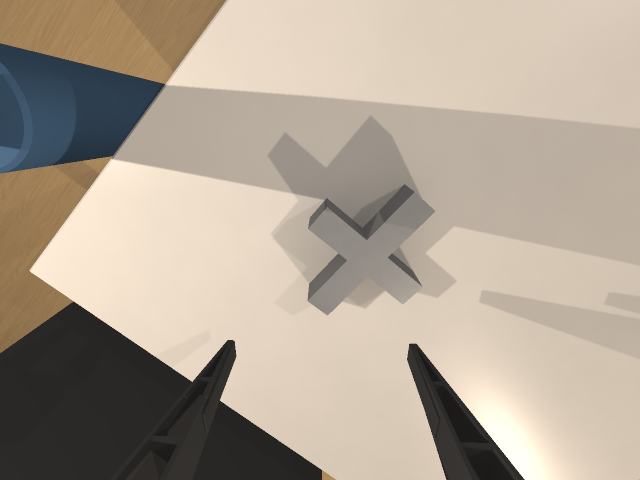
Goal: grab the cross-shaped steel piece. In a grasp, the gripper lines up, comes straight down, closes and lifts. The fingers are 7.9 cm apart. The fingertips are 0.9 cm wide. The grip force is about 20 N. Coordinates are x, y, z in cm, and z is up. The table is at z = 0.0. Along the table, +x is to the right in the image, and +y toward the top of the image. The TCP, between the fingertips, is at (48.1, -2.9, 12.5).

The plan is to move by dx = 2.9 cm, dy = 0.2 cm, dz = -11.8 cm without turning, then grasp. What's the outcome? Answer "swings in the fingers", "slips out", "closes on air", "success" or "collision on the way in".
success

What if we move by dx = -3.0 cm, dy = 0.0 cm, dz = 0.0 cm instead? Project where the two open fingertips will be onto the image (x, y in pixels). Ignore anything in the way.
(169, 347) and (341, 350)

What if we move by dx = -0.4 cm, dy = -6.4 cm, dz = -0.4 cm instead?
(243, 435) and (386, 438)

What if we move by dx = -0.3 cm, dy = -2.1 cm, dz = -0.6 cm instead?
(236, 373) and (393, 376)

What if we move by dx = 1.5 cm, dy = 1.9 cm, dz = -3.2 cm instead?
(277, 278) and (425, 280)
